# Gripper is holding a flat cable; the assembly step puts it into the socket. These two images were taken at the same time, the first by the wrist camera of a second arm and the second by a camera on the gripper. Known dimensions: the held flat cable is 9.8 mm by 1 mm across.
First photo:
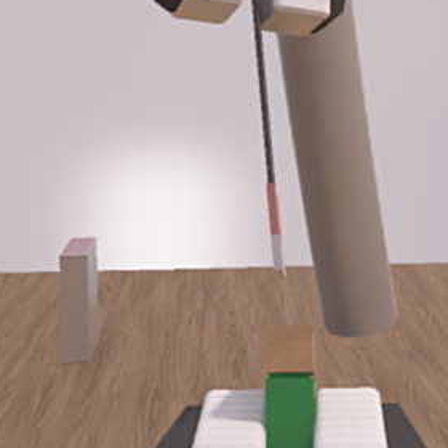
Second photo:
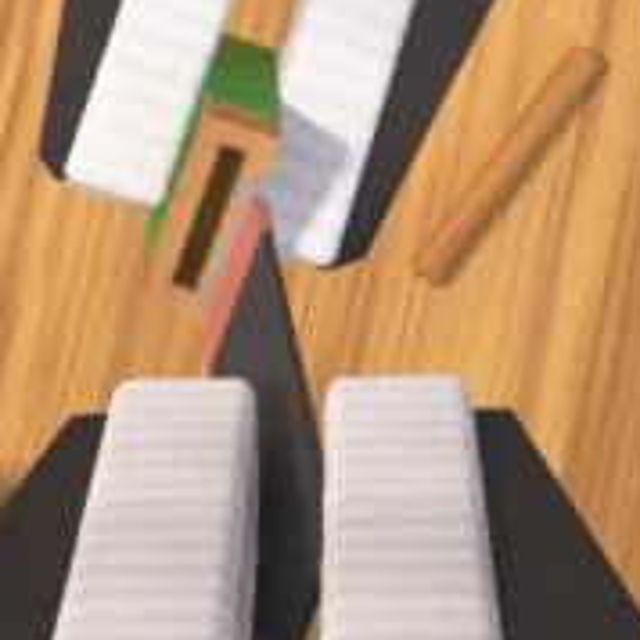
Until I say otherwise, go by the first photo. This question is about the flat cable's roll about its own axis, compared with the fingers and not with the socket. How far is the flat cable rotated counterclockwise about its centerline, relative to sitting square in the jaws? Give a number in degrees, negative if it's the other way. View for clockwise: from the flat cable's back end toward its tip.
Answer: -22
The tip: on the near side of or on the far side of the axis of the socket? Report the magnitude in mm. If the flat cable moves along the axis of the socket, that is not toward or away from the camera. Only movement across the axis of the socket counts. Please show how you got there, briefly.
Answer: The first photo: tip at (280, 274), socket at (290, 330)
The second photo: tip at (229, 242), socket at (209, 220)
Let g be the gap along the axis, d the offset away from the first photo's camera, and s the offset to the right in the first photo
s ≈ -1.2 mm
In the first photo it looks 6.4 mm out along the axis: 1.0 g - 0.07 d = 6.4
In the second photo it looks 1.4 mm out along the axis: 0.33 g + 0.92 d - 0.23 s = 1.4
Solving: g = 6.3 mm, d = -1.0 mm
Final answer: 1.0 mm to the near side
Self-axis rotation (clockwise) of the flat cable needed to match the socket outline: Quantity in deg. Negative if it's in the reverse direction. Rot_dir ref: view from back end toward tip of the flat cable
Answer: 0
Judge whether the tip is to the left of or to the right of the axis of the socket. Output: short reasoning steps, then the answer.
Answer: Tip at (280, 274), socket at (290, 330)
Gap along the axis ≈ 6.3 mm
Pushed straight in, it lands at (280, 329)
Its miss has a component of 10.3 px left
Scale that way ≈ 8.56 px/mm
Offset = 10.3 / 8.56 = 1.2 mm
Final answer: left
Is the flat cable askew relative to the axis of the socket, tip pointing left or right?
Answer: right
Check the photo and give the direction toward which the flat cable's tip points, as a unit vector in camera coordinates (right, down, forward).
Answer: [0.10, 0.96, -0.28]
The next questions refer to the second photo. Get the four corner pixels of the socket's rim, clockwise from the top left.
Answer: (222, 145), (248, 154), (196, 294), (171, 286)
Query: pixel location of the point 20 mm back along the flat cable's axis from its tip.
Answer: (253, 369)
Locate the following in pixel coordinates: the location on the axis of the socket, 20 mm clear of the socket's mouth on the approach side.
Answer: (203, 329)
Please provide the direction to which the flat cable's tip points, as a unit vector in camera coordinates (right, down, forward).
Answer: [-0.08, -0.19, 0.98]
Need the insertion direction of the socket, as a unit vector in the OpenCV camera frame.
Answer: [0.00, -0.16, 0.99]
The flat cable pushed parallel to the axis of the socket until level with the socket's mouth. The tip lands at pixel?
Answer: (230, 211)
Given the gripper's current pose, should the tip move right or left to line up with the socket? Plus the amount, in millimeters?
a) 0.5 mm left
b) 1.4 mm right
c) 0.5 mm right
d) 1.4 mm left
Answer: d
